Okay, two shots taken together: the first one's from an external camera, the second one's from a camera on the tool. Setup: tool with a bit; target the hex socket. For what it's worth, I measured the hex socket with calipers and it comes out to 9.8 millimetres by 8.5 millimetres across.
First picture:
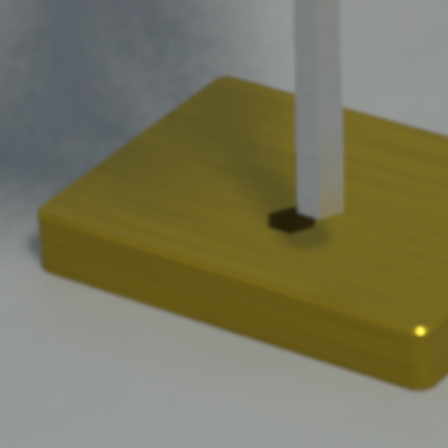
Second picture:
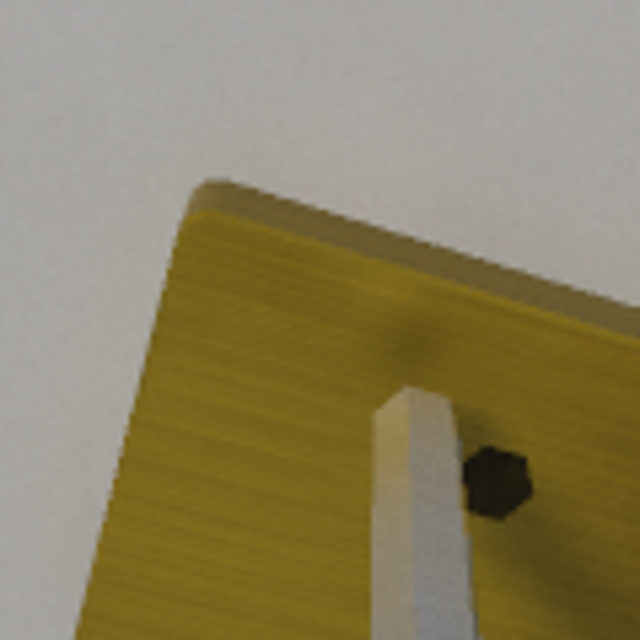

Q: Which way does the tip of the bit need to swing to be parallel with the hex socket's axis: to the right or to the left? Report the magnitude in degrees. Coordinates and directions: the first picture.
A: 1° right
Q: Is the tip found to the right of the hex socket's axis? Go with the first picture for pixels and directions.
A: yes
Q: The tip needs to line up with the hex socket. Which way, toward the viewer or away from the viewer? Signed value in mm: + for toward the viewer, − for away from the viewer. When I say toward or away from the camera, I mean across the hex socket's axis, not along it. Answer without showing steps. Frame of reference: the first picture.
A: -14.4
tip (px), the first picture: [321, 208]
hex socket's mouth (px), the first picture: [291, 220]
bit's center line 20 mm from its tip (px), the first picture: [319, 106]
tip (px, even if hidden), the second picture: [416, 423]
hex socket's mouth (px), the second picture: [493, 483]
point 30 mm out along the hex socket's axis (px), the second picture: [520, 629]
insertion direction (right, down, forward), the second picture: [-0.06, -0.48, 0.87]
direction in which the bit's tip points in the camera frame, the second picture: [-0.04, -0.48, 0.88]
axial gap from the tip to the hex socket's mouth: 10.5 mm
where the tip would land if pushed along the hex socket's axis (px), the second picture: [412, 382]
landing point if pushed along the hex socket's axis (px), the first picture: [323, 260]
